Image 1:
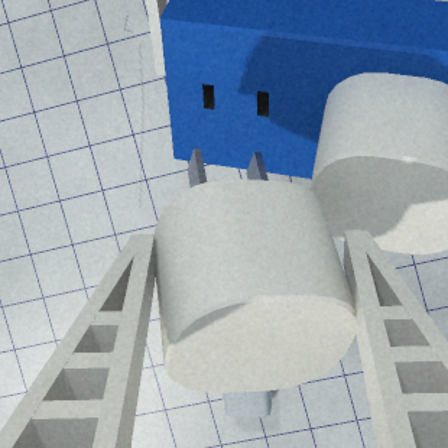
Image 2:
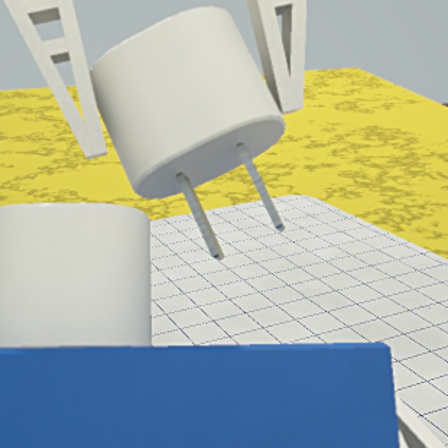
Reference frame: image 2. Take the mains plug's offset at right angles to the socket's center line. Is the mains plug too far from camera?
No

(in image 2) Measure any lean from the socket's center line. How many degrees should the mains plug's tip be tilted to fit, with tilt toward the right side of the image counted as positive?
-22°

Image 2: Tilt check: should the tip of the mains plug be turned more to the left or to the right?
left

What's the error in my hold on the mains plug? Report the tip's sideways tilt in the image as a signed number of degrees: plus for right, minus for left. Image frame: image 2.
22°

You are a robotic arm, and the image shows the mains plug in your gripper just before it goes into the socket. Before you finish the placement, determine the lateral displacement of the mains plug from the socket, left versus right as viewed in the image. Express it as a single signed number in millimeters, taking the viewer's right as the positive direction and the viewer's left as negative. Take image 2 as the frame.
-1.7 mm

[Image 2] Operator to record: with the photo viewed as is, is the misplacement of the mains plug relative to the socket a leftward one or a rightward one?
Leftward

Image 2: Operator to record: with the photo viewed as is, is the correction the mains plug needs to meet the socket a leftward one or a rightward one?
Rightward
